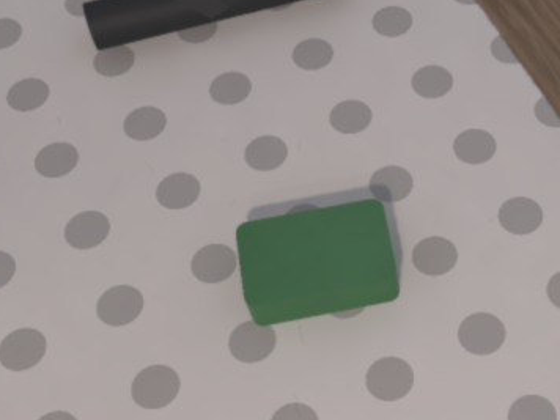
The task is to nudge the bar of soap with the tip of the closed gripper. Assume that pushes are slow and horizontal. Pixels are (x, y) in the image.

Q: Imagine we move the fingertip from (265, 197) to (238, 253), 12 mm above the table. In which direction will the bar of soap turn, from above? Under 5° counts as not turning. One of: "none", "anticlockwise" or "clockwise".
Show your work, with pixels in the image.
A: In the image, it goes mostly down.
The center of mass is at (318, 261).
The push's line passes left of the center of mass.
Pushing down, left of the center of mass, turns it counterclockwise.
Answer: anticlockwise
